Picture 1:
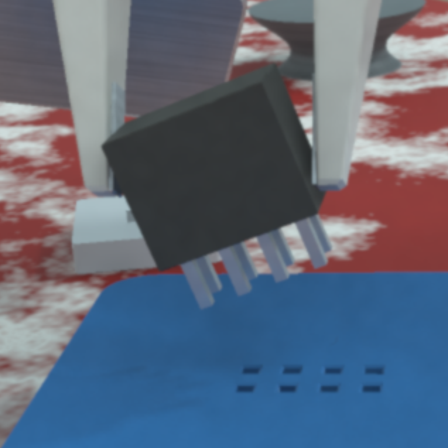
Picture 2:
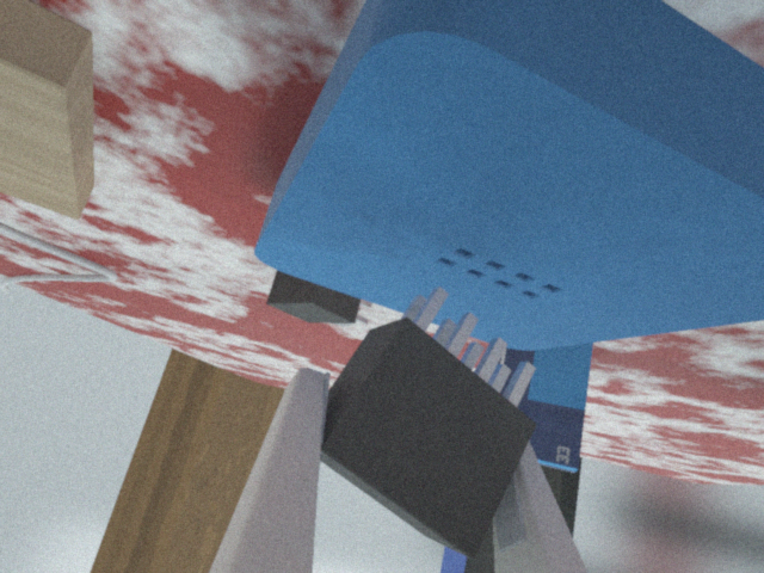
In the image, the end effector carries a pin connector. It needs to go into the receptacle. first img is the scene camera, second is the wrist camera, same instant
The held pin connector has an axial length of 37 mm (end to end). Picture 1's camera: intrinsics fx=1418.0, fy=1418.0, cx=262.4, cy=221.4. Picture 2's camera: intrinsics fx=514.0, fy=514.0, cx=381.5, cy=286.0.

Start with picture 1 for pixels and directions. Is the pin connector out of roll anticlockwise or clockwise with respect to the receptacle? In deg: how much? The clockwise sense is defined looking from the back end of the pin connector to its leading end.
1 degree clockwise

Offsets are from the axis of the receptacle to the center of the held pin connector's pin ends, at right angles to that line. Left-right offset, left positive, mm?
7.1 mm

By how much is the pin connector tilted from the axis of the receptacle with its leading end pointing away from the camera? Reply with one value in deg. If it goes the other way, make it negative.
-4

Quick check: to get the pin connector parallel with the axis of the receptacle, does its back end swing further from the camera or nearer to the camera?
Nearer

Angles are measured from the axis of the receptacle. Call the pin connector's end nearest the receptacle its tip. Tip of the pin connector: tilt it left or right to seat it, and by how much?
Left by 20°

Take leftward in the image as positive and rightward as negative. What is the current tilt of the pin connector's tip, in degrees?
-20°

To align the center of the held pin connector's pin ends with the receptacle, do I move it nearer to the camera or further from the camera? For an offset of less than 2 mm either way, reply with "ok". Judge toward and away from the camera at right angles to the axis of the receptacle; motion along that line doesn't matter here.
Nearer

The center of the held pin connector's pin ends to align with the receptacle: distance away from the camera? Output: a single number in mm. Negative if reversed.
-9.5
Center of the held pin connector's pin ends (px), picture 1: [267, 277]
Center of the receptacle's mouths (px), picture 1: [309, 378]
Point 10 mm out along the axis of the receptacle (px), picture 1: [307, 330]
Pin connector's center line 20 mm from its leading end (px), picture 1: [225, 185]
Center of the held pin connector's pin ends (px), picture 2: [474, 331]
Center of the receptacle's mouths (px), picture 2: [498, 275]
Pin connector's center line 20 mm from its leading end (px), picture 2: [427, 414]
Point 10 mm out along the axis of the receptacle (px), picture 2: [491, 315]
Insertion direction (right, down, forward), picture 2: [0.23, -0.93, 0.30]
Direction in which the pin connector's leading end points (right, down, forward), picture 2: [0.52, -0.75, 0.40]
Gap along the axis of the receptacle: 17.4 mm
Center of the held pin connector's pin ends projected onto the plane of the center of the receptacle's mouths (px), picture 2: [488, 254]
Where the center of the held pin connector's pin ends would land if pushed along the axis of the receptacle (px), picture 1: [272, 360]
